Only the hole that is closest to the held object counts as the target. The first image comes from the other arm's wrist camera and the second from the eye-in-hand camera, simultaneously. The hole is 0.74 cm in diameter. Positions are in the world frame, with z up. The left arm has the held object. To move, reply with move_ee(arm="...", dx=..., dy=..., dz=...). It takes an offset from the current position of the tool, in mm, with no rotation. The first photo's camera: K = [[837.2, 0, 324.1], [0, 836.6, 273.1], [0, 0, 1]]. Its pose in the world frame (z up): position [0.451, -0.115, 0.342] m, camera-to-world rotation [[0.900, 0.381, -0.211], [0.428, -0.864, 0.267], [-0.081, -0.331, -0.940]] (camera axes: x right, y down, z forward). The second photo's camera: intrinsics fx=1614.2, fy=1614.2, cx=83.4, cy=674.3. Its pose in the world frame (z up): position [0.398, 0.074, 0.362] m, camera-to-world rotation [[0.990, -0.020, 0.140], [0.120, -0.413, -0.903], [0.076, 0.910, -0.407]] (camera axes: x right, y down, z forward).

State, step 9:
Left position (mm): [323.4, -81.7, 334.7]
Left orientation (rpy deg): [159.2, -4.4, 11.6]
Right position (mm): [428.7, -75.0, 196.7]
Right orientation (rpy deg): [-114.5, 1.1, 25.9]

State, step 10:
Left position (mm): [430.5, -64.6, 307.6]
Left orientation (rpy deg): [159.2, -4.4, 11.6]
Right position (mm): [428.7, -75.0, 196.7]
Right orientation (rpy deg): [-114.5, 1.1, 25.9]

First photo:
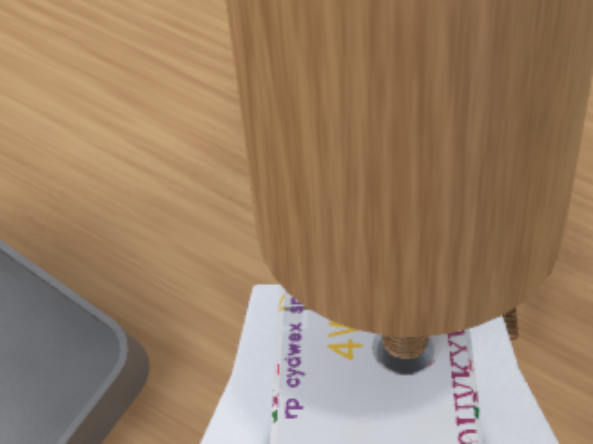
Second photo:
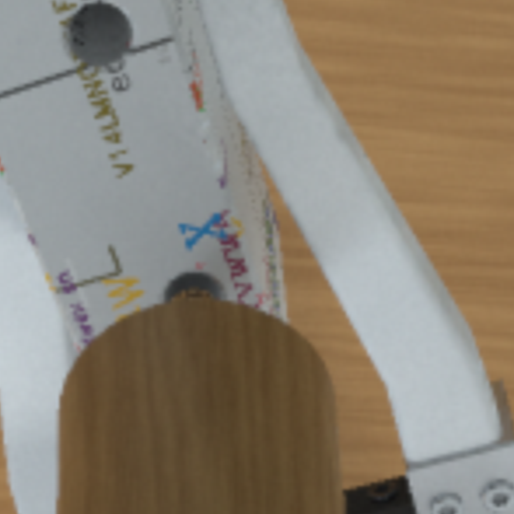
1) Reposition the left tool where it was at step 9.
move_ee(arm="left", dx=-107.1, dy=-17.1, dz=27.1)
